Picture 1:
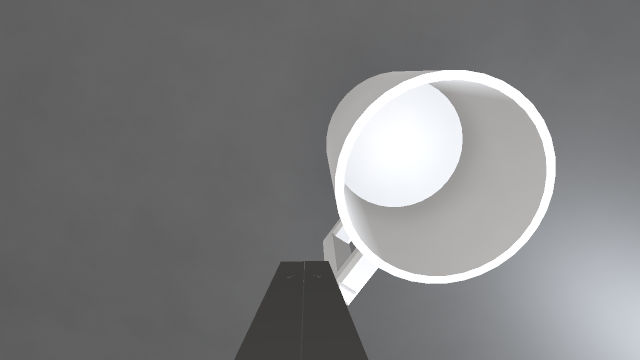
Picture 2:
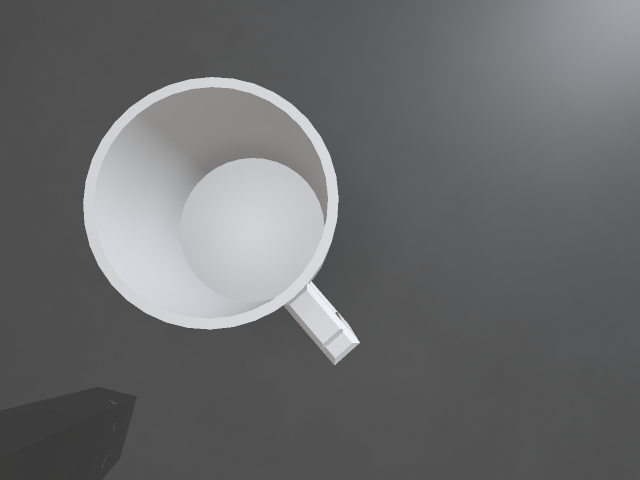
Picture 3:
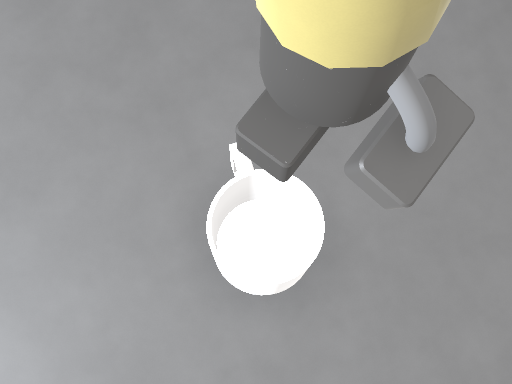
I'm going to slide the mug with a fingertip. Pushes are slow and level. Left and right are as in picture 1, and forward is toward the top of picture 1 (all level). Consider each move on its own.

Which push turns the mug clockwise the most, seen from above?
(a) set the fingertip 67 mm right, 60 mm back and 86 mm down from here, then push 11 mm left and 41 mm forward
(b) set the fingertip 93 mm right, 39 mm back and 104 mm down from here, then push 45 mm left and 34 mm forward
(b)

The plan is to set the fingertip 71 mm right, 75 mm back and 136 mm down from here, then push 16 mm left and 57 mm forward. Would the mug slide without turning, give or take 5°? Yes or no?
Yes

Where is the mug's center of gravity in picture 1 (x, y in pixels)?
(404, 166)

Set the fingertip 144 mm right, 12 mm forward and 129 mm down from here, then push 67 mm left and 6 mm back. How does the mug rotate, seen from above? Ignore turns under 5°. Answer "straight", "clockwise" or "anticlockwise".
straight

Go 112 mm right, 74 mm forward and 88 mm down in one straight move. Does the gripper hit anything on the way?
Yes.

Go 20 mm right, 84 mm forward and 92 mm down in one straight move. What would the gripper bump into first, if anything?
Nothing

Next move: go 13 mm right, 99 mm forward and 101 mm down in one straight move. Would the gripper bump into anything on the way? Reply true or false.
false

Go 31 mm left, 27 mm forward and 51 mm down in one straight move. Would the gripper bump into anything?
No
